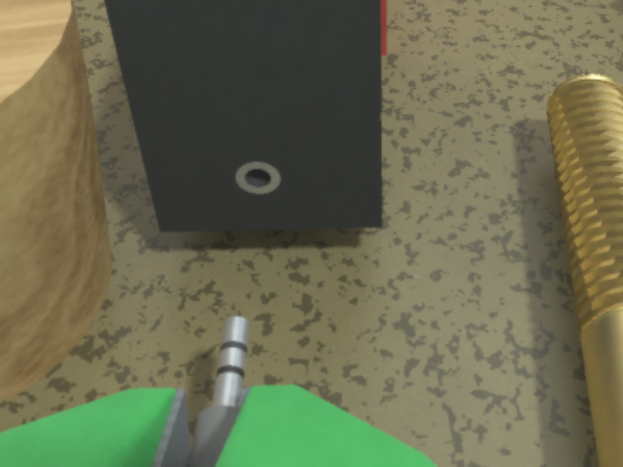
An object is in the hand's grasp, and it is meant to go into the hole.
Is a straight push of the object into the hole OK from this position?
Yes. It's lined up and straight, so guide it straight in.
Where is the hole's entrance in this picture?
[258, 177]
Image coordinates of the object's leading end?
[237, 321]
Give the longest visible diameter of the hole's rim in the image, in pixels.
27 px
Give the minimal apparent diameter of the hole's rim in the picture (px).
19 px
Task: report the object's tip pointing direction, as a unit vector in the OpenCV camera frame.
[-0.02, -0.60, 0.80]
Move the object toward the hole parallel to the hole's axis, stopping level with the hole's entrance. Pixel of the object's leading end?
[257, 178]
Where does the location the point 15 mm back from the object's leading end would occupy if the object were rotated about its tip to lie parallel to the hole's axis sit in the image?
[223, 427]
